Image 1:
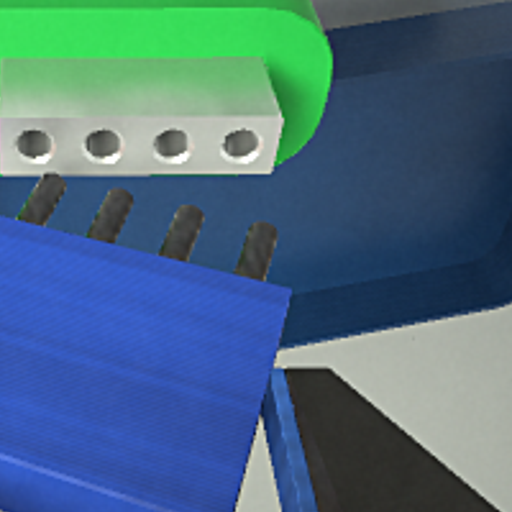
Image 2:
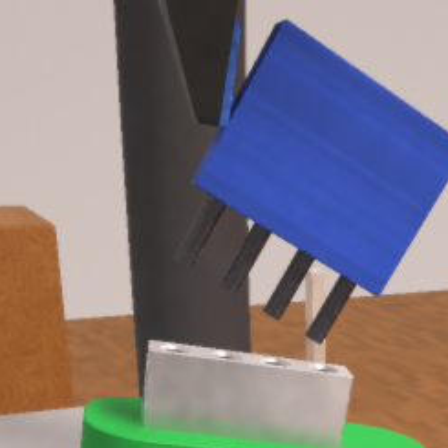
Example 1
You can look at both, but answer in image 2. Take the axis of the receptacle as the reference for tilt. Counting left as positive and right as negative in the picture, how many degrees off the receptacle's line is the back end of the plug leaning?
-22°
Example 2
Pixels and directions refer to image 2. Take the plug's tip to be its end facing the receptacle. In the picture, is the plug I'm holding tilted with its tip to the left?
Yes
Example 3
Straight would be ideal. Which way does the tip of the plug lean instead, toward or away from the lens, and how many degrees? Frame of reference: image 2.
Toward the lens, 3°
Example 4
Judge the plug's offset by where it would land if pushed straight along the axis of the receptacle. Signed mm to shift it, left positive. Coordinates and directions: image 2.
-1.5 mm
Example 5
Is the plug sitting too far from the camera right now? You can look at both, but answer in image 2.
Yes
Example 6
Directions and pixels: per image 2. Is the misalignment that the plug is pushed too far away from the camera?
Yes
